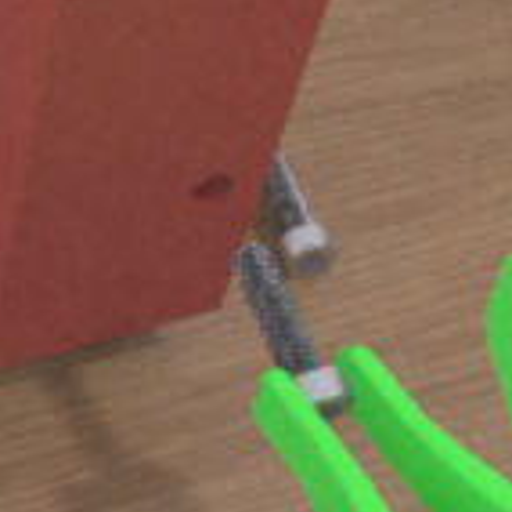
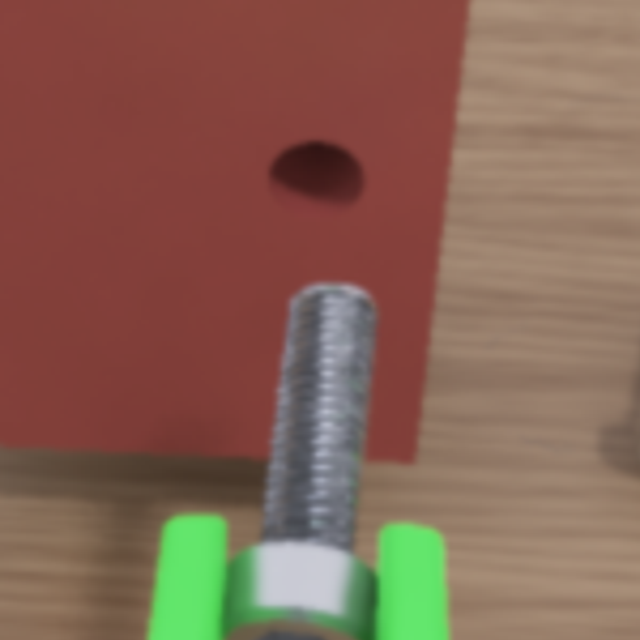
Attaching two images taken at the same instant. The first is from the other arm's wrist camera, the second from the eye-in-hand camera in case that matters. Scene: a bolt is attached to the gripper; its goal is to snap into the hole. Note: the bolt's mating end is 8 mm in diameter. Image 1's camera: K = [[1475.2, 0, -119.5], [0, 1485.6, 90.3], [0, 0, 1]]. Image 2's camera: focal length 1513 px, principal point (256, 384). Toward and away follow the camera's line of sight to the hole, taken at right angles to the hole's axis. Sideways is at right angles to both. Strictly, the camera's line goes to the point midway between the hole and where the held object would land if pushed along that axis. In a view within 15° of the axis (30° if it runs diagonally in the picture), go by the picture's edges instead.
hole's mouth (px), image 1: (211, 191)
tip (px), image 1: (247, 252)
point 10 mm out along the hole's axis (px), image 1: (239, 229)
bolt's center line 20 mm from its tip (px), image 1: (292, 349)
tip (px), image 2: (334, 307)
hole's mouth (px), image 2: (316, 180)
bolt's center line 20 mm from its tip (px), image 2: (312, 505)
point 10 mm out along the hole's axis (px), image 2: (313, 250)
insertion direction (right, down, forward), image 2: [0.05, -0.71, 0.70]
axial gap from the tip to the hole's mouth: 11.9 mm
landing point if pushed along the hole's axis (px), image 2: (336, 223)
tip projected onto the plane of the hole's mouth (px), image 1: (215, 207)

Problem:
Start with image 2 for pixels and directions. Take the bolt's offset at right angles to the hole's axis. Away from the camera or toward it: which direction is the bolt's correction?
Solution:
Toward the camera.

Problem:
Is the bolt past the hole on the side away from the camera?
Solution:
Yes

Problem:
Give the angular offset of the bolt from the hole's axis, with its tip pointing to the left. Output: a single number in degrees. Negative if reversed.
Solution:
-4

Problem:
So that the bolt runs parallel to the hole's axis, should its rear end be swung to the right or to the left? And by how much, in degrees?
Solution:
4° right

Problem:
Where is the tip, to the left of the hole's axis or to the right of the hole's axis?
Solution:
right

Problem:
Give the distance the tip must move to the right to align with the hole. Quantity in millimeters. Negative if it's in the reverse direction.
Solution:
-2.1

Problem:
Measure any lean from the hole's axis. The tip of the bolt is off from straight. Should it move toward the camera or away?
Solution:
away

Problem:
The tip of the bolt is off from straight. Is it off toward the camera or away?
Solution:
toward
